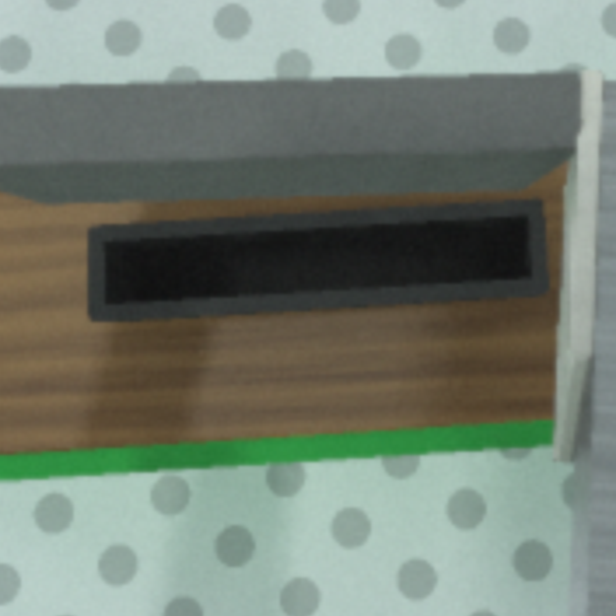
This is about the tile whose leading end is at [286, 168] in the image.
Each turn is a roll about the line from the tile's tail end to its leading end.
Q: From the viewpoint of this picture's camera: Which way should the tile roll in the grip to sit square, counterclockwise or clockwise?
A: clockwise

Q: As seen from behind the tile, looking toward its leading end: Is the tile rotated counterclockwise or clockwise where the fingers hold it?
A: counterclockwise

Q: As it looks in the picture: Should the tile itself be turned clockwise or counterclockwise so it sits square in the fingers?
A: clockwise
